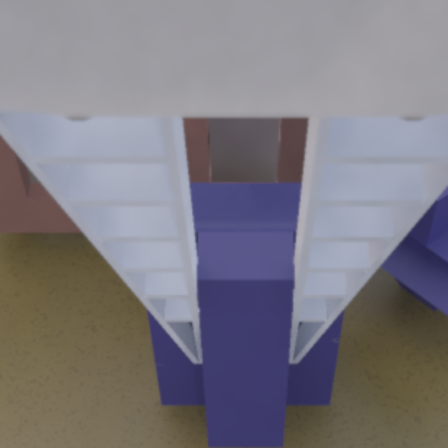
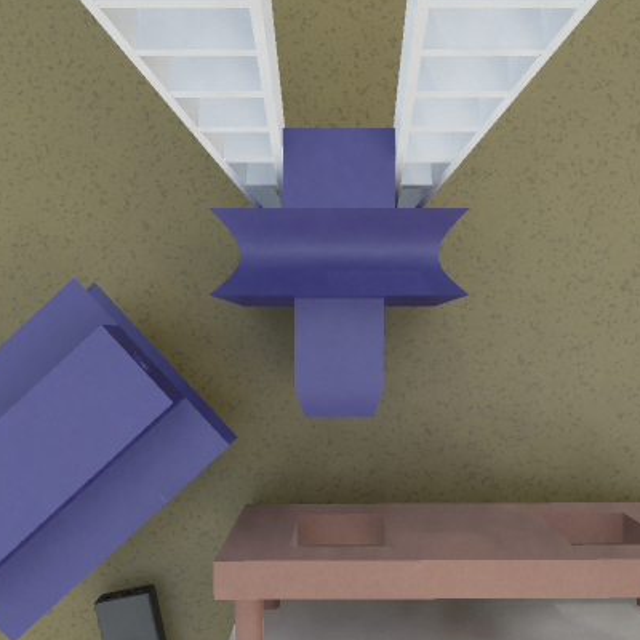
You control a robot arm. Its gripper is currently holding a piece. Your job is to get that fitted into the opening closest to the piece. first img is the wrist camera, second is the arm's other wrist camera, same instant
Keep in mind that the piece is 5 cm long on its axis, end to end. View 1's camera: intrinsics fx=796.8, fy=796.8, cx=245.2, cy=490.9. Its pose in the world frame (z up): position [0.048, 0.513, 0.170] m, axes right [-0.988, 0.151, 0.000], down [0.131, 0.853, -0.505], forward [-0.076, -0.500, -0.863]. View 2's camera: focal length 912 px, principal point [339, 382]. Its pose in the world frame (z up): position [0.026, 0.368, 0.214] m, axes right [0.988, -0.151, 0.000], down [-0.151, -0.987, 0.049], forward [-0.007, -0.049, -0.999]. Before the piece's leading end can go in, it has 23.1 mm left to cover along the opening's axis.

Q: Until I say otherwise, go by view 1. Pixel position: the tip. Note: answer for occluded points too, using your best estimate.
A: [245, 220]
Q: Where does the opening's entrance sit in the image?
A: [244, 150]
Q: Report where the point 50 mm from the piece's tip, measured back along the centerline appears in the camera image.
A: [245, 375]
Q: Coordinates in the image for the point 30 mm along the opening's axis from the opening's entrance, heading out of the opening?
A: [244, 229]
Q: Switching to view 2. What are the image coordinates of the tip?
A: [339, 412]
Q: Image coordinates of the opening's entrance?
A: [341, 528]
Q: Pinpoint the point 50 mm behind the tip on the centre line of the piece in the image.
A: [339, 162]
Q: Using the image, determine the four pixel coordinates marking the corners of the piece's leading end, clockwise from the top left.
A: [308, 407], [369, 407], [373, 417], [304, 417]
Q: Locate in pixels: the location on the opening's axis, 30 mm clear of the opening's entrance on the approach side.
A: [340, 378]
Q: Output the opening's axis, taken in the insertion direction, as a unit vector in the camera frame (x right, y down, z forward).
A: [0.00, 1.00, 0.05]
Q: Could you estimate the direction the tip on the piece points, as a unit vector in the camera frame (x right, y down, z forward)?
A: [0.00, 1.00, 0.05]
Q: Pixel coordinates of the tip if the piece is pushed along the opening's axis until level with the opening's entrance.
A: [339, 525]
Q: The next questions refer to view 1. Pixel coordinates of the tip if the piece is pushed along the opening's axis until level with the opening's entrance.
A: [245, 160]
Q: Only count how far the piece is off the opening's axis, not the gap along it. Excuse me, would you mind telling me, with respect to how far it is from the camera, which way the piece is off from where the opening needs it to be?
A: Too far from the camera
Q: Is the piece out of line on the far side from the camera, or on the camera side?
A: On the far side from the camera, 3 mm.
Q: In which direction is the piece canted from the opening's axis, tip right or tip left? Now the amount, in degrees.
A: 0°
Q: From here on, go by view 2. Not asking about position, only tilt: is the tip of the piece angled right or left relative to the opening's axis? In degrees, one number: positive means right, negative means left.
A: 0
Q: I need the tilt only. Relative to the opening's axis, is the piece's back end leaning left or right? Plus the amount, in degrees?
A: 0°
